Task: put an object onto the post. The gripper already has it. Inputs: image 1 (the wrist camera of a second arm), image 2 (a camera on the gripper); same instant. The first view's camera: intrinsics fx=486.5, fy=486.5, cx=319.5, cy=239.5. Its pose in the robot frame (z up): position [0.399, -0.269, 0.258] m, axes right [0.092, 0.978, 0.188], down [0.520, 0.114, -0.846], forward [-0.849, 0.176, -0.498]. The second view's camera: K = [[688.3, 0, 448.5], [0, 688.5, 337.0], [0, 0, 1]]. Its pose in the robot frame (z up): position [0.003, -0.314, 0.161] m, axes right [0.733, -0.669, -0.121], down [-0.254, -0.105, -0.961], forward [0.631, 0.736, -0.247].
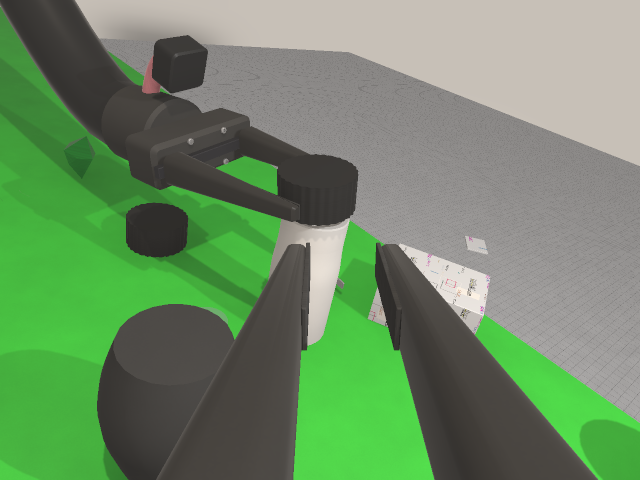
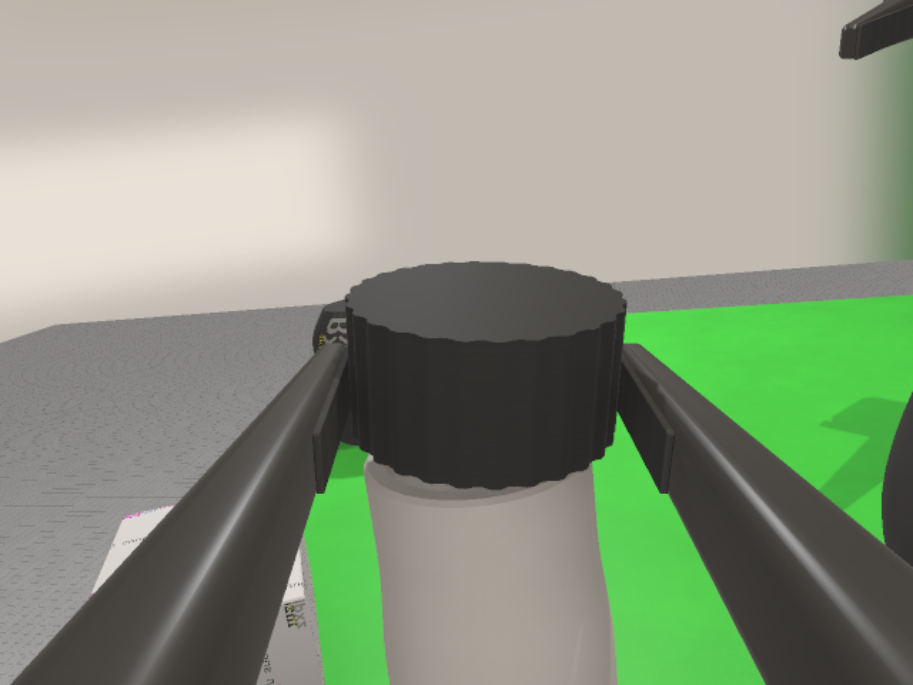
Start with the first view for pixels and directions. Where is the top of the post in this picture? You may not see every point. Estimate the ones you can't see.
(316, 212)
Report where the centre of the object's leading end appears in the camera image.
(316, 205)
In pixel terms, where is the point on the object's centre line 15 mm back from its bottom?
(317, 186)
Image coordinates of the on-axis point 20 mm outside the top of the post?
(322, 187)
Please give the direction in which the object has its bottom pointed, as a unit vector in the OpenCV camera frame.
[-0.04, 0.84, 0.54]
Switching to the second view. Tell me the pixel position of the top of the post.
(475, 447)
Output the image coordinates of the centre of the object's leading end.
(482, 418)
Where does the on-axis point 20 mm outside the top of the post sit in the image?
(464, 357)
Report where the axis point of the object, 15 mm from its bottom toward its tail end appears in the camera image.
(483, 352)
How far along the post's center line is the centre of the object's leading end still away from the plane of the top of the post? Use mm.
6.2 mm
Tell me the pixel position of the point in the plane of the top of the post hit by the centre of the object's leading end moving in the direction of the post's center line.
(485, 446)
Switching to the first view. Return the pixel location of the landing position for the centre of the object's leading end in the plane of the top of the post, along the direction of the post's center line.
(314, 213)
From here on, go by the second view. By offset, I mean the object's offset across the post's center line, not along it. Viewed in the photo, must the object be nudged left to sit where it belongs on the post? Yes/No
Yes
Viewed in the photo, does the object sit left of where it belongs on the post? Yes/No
No
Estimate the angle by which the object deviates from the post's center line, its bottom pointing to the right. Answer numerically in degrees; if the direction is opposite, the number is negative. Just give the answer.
-6.9
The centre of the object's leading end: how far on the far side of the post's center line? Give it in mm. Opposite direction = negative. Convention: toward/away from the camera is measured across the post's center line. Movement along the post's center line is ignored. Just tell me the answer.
-0.1
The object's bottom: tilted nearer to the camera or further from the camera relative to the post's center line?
further
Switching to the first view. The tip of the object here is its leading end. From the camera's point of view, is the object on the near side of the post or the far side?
The near side.
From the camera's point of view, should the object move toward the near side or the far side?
Toward the far side.
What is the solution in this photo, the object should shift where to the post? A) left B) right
B
